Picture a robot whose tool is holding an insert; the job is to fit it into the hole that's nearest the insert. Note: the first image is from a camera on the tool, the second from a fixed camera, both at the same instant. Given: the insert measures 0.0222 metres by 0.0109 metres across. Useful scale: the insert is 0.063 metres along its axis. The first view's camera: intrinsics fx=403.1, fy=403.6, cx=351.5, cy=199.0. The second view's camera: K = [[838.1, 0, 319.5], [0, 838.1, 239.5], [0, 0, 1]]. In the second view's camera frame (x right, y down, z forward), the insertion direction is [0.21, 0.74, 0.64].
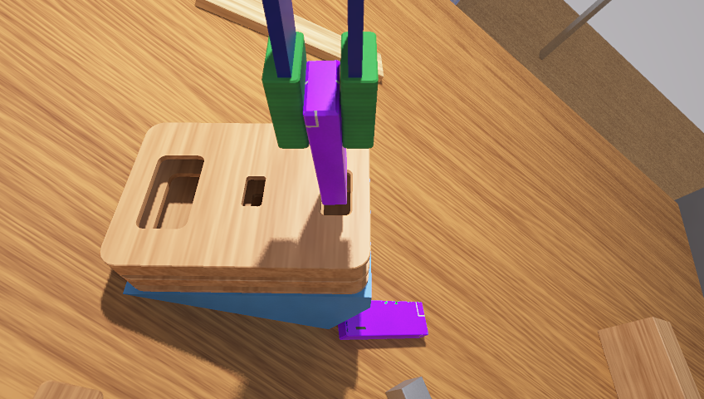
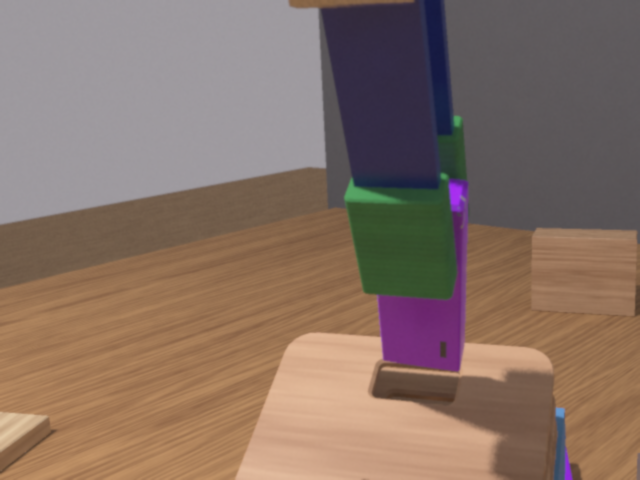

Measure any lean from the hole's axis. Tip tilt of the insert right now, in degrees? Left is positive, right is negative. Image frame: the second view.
+6°
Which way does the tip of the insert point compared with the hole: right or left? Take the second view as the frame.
Left
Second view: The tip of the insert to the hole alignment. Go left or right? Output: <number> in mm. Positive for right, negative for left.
-4
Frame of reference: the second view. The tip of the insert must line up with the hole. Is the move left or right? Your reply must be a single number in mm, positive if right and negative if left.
-4
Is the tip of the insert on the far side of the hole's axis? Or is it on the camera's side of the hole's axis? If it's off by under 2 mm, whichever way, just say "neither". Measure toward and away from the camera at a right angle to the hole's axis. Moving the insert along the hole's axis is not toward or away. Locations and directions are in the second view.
neither
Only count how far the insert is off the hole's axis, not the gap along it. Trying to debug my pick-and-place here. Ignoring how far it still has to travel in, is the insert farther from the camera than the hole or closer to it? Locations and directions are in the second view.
Closer
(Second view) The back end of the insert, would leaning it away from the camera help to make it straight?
Yes
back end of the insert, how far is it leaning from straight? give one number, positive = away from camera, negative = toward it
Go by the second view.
-4°
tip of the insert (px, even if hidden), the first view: (335, 183)
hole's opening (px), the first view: (336, 191)
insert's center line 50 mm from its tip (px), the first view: (325, 112)
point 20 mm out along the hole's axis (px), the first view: (334, 166)
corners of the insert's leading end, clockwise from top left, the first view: (325, 164), (345, 164), (344, 203), (324, 203)
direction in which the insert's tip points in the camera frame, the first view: [0.03, 0.45, 0.89]
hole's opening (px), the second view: (415, 380)
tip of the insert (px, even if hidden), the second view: (423, 353)
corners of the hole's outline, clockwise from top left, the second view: (379, 359), (460, 366), (453, 403), (369, 395)
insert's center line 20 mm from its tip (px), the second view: (422, 308)
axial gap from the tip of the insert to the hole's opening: 13 mm
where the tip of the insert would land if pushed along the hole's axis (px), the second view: (429, 381)
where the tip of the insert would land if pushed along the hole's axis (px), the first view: (336, 199)
